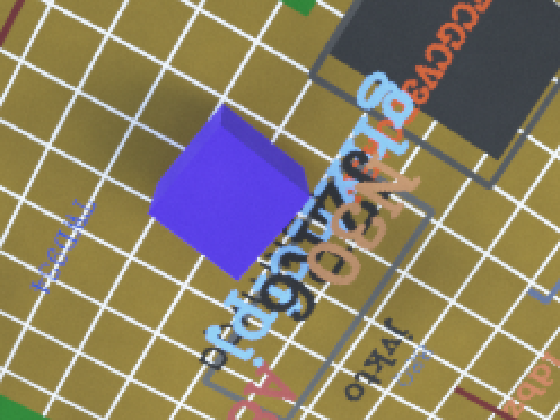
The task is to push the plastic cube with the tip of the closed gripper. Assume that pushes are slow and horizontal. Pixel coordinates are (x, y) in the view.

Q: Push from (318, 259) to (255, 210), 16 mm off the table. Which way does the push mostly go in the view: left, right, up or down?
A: left

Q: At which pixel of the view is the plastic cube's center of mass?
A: (229, 189)

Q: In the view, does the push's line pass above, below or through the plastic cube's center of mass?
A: Through it

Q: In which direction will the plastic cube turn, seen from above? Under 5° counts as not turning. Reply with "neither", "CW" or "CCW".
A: neither
